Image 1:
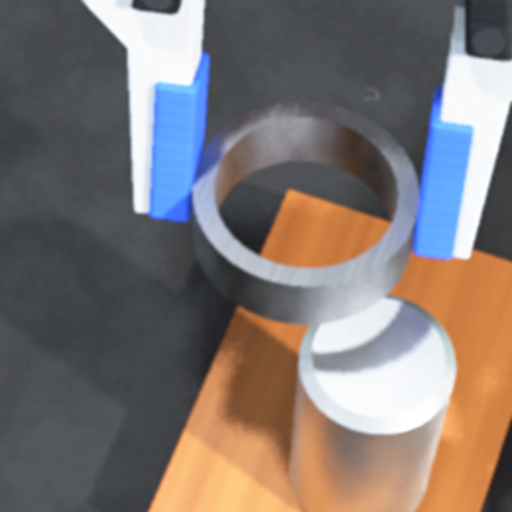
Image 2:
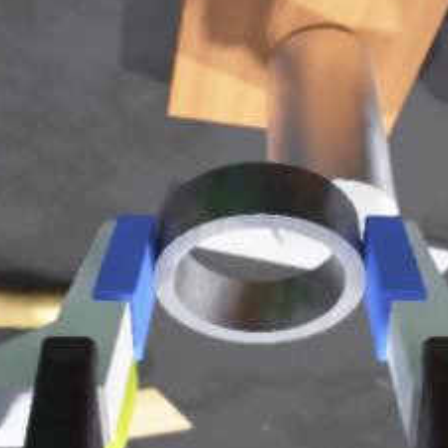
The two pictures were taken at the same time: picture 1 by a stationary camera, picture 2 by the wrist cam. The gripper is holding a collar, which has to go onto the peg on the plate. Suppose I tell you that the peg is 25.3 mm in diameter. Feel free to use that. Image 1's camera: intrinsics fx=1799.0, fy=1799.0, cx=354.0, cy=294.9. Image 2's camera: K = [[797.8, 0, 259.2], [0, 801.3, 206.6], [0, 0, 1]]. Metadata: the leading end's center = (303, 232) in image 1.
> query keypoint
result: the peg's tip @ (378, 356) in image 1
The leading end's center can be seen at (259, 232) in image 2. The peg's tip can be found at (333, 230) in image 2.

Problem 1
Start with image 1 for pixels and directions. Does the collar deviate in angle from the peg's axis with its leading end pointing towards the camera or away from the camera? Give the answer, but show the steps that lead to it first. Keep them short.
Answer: If it were straight, the collar would be seen about 31° from end-on
It's seen about 35° from end-on
Its rear end leans 35 - 31 = 4° away from the camera, so its leading end points towards the camera
Final answer: towards
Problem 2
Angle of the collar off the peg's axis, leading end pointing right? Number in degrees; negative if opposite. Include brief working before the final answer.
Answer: Leading end at (303, 232)
10 mm back along its center line: (306, 195)
If it were straight, that would be at (306, 199)
The difference has a component of 0.5 px left
At about 6.5 px/mm, that's 0.5 / 6.5 = 0.1 mm
Its rear end leans asin(0.1 / 10) = 1° that way, so its leading end points right
Final answer: +1
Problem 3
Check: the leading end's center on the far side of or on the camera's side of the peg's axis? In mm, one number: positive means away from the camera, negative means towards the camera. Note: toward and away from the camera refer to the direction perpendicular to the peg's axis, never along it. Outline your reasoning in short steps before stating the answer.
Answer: Image 1: leading end at (303, 232), peg at (378, 356)
Image 2: leading end at (259, 232), peg at (333, 230)
Let g be the gap along the axis, d the offset away from image 1's camera, and s the offset to the right in image 1
s ≈ -14.4 mm
In image 1 it looks 17.3 mm out along the axis: 0.46 g + 0.89 d + 0.05 s = 17.3
In image 2 it looks -0.7 mm out along the axis: 0.8 g - 0.59 d + 0.06 s = -0.7
Solving: g = 11.0 mm, d = 14.6 mm
Final answer: +14.6
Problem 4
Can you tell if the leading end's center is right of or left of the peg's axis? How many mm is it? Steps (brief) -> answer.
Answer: Leading end at (303, 232), peg at (378, 356)
Gap along the axis ≈ 10.9 mm
Pushed straight on, it lands at (300, 267)
Its miss has a component of 88.8 px left
Scale that way ≈ 6.17 px/mm
Offset = 88.8 / 6.17 = 14.4 mm
Final answer: left, 14.4 mm
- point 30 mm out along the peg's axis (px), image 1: (395, 262)
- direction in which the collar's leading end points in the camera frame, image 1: [-0.07, 0.54, 0.84]
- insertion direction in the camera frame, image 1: [-0.07, 0.49, 0.87]
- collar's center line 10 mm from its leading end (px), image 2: (259, 278)
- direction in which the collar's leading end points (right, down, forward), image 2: [0.00, -0.74, 0.67]
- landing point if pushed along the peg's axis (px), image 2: (258, 183)
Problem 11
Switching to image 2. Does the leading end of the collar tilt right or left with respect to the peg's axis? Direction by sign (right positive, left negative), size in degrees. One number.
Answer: 0
